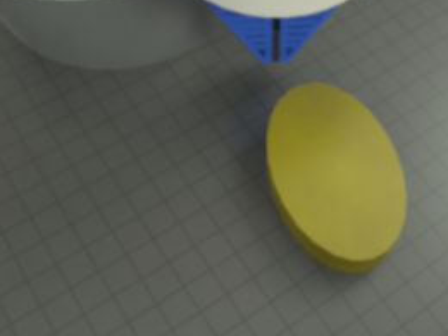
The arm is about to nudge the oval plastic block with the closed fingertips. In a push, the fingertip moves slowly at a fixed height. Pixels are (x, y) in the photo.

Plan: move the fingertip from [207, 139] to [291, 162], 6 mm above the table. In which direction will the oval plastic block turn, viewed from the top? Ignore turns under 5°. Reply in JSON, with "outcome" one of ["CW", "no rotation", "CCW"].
{"outcome": "no rotation"}
